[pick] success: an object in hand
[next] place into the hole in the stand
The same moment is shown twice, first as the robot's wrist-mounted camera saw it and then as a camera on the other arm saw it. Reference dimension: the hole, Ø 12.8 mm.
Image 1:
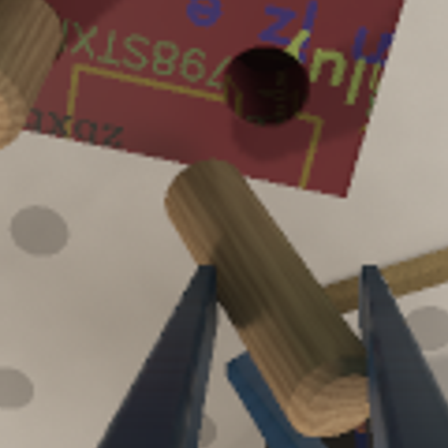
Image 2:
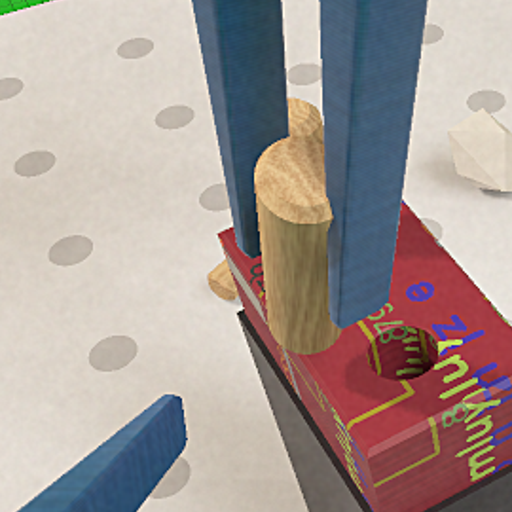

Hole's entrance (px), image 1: [265, 87]
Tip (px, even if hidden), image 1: [201, 190]
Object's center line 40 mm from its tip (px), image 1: [309, 356]
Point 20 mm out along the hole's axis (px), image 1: [261, 146]
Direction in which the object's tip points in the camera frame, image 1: [-0.39, -0.58, 0.72]
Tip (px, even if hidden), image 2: [306, 323]
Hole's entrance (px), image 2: [402, 351]
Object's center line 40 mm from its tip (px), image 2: [305, 209]
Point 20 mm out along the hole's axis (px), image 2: [388, 270]
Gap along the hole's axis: 10 mm
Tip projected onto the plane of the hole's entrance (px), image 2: [317, 361]
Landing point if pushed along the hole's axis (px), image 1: [206, 160]
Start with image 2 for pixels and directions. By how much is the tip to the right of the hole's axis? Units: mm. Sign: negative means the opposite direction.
-15
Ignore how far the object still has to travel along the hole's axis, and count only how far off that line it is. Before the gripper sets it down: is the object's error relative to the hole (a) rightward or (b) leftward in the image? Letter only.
b
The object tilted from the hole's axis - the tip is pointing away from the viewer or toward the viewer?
Away
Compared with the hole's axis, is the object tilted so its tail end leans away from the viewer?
No
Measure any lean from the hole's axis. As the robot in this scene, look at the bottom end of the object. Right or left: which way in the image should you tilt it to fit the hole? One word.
right
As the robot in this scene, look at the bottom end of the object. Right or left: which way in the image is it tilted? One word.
left
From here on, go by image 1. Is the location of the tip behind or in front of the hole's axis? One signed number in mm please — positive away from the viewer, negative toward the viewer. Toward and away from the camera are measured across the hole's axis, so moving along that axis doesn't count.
+13
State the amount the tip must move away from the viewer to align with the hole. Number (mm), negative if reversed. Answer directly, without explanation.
-13
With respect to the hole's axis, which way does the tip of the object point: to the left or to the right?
Left
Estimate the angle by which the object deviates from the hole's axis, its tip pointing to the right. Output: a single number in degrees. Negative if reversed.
-24
